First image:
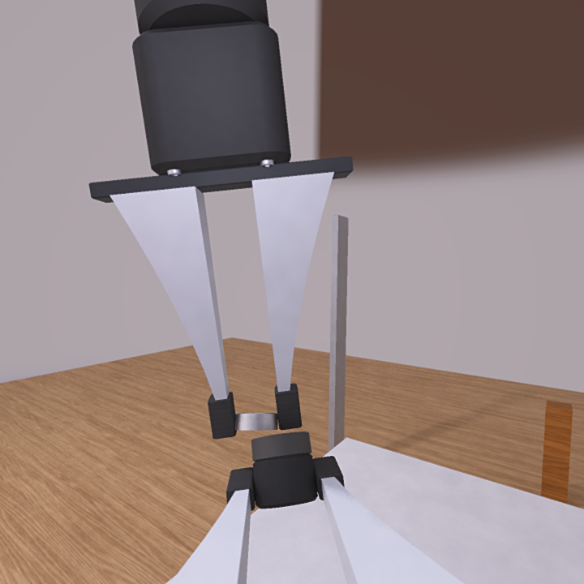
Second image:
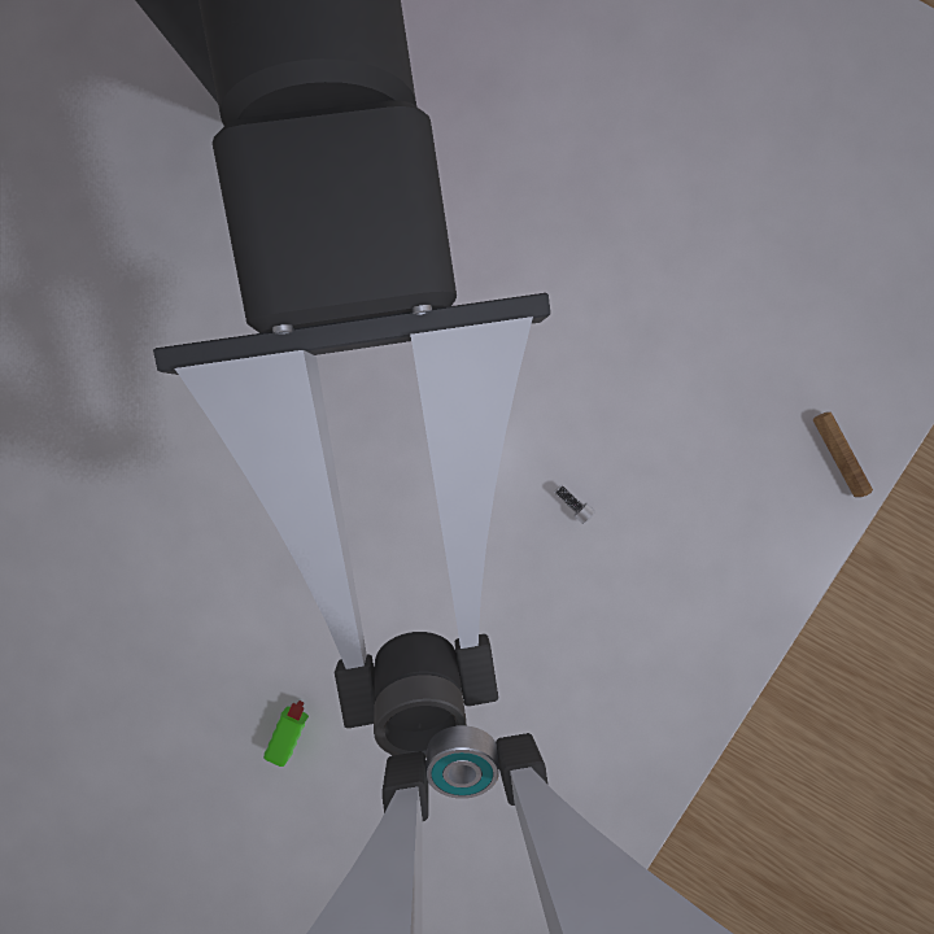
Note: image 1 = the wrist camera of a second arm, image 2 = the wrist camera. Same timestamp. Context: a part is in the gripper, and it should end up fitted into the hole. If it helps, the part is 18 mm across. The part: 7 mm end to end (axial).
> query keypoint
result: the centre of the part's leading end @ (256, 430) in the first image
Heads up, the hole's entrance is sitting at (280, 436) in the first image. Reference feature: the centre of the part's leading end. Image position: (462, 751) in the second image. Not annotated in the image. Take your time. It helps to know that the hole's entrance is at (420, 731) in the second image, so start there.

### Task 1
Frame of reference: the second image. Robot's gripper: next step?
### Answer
Tilt the part's back end 7 degrees right and 6 degrees away from the camera, pivoting on its leading end. Move the part 9.9 mm left and 4.5 mm toward the camera. Then push it straight in.
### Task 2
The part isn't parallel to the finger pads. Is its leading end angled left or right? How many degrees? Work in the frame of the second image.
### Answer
Right, 7 degrees
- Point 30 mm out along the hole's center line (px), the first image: (272, 364)
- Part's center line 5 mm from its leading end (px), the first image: (256, 417)
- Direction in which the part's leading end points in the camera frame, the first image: [0.01, 0.94, -0.34]
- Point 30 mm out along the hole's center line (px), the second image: (429, 857)
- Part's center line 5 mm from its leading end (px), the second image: (462, 768)
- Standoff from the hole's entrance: 4.1 mm
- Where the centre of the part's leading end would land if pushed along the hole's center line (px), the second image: (460, 736)
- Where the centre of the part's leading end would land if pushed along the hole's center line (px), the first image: (257, 440)
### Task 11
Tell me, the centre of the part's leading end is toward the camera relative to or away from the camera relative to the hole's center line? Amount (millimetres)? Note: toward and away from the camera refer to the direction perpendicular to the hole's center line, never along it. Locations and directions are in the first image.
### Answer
Away, 5.4 mm
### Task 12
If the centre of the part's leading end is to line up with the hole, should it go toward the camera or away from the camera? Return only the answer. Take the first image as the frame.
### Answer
Toward
